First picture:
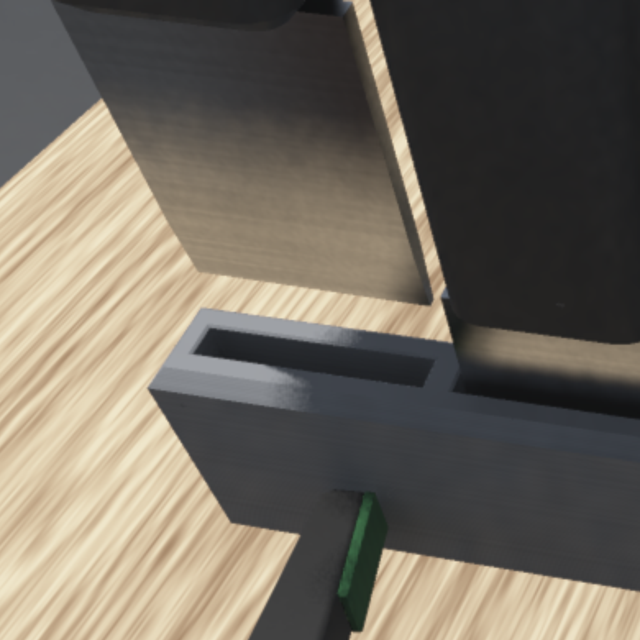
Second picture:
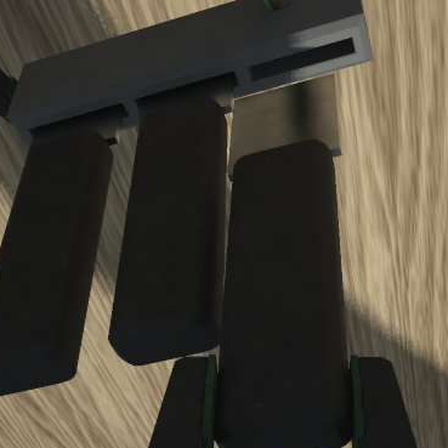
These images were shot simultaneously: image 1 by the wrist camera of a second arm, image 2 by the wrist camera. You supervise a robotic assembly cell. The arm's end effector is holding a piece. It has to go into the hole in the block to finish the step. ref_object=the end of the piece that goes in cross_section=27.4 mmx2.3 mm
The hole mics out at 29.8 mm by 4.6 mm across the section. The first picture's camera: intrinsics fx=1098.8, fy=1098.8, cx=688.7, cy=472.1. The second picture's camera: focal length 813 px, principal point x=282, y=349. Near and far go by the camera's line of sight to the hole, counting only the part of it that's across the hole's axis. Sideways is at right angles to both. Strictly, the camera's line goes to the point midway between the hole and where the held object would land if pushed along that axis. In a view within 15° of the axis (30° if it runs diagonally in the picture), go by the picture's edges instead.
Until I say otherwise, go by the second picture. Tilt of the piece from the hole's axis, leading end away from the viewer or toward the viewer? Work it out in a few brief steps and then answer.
If it were straight, the piece would be seen about 31° from end-on
It's seen about 29° from end-on
Its back end leans 31 - 29 = 2° toward the viewer, so its leading end points away from the viewer
Final answer: Away
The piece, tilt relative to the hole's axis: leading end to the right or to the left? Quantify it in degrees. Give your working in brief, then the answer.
Leading end at x=284, y=88
50 mm back along its center line: x=283, y=204
If it were straight, that would be at x=291, y=210
The difference has a component of 7.0 px to the left
At about 4.49 px/mm, that's 7.0 / 4.49 = 1.6 mm
Its back end leans asin(1.6 / 50) = 2° that way, so its leading end points to the right
Final answer: 2° right
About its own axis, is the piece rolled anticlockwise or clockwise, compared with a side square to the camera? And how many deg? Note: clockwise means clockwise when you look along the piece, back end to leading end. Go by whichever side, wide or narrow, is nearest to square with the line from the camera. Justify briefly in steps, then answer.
Across its leading end, its midline runs from x=235, y=101 to x=334, y=74
Square to the camera, that would run from x=232, y=88 to x=336, y=88
So it's rolled about 16° anticlockwise
Final answer: 16° anticlockwise
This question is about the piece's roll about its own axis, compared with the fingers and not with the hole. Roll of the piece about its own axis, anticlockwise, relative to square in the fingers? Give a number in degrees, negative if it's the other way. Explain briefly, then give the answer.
Across its leading end, its midline runs from x=235, y=101 to x=334, y=74
Square in the fingers, that would run from x=232, y=88 to x=336, y=88
So it's rolled about 16° anticlockwise
Final answer: 16
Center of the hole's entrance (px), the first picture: x=312, y=355
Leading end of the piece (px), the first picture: x=314, y=285
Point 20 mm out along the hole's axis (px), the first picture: x=257, y=226
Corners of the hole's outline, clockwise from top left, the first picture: x=208, y=325, x=435, y=357, x=421, y=386, x=191, y=352
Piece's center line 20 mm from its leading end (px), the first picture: x=254, y=137
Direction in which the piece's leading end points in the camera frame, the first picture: [0.01, 0.57, 0.82]
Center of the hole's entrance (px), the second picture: x=300, y=60
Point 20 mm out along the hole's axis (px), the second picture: x=304, y=101
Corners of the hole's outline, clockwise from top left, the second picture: x=246, y=67, x=351, y=37, x=355, y=53, x=251, y=82
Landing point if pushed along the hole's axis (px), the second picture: x=282, y=62
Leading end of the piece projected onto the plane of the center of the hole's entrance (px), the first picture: x=346, y=366
